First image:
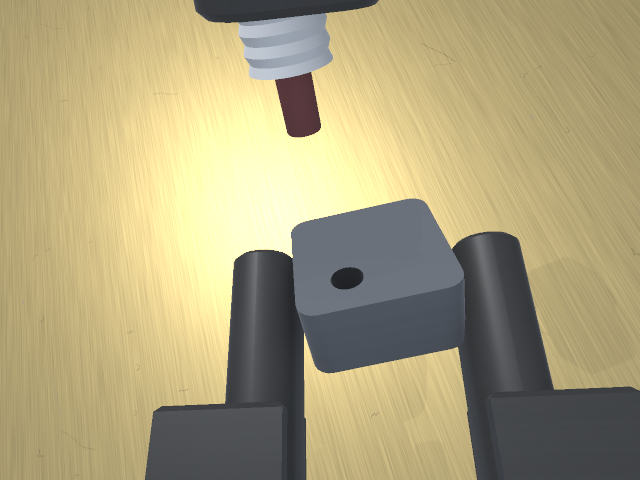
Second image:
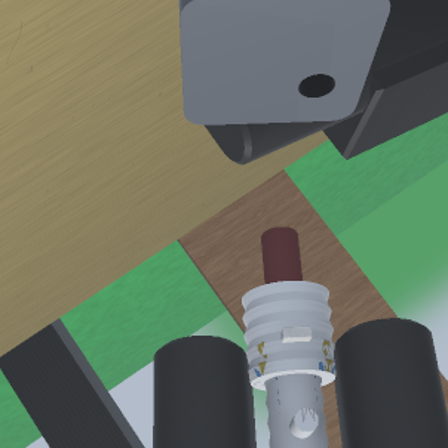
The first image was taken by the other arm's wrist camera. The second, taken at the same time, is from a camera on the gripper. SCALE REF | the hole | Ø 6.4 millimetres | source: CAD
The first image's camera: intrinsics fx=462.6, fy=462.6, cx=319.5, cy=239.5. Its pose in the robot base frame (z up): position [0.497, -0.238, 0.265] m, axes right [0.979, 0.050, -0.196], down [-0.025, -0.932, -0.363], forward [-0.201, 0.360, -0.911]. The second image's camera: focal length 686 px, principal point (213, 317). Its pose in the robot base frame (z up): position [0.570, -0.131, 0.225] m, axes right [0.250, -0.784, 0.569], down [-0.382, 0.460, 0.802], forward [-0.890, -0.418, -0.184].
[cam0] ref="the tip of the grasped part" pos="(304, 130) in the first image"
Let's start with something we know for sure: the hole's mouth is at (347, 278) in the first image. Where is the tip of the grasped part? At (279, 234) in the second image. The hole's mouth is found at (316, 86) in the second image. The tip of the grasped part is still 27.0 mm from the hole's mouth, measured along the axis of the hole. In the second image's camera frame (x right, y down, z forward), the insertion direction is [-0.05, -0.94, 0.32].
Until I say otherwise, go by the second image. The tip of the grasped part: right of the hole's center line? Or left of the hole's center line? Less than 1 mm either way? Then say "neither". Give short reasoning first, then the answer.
Tip at (279, 234), hole at (316, 86)
Gap along the axis ≈ 27.0 mm
Pushed straight in, it lands at (266, 94)
Its miss has a component of 51.2 px left
Scale that way ≈ 5.86 px/mm
Offset = 51.2 / 5.86 = 8.7 mm
Final answer: left

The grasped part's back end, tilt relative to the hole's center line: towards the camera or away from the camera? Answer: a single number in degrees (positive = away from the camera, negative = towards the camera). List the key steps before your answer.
If it were straight, the grasped part would be seen about 65° from end-on
It's seen about 63° from end-on
Its back end leans 65 - 63 = 2° towards the camera, so its tip points away from the camera
Final answer: -2

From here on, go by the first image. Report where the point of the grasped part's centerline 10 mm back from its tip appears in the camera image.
(292, 71)

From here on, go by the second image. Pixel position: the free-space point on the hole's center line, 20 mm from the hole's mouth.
(329, 188)

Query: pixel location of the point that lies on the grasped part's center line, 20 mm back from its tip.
(290, 353)

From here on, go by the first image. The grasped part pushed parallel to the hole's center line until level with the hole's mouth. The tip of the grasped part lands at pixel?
(333, 253)

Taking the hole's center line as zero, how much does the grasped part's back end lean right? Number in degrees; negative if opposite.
1
